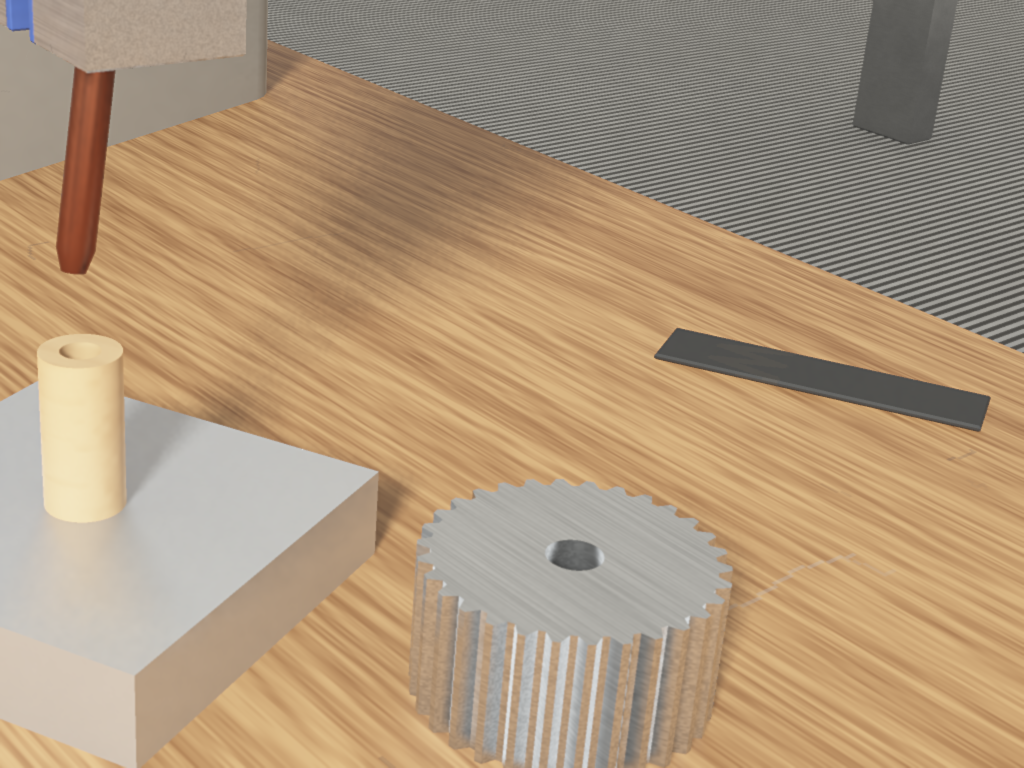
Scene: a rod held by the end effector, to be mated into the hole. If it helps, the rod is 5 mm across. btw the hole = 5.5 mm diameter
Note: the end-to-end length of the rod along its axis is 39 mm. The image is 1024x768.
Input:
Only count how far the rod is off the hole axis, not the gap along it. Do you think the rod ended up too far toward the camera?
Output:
Yes
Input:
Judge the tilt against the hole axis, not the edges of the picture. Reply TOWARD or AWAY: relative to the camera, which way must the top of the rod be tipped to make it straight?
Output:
TOWARD
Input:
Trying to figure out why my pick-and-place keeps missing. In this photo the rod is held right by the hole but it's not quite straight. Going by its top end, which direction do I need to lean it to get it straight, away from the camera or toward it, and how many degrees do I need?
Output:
Toward the camera, 10°
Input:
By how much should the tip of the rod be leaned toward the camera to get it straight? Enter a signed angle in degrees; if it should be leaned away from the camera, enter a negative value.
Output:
-10°
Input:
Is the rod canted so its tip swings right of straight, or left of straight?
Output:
Left
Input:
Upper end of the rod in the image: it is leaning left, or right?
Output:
right
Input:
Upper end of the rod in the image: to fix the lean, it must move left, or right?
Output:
left
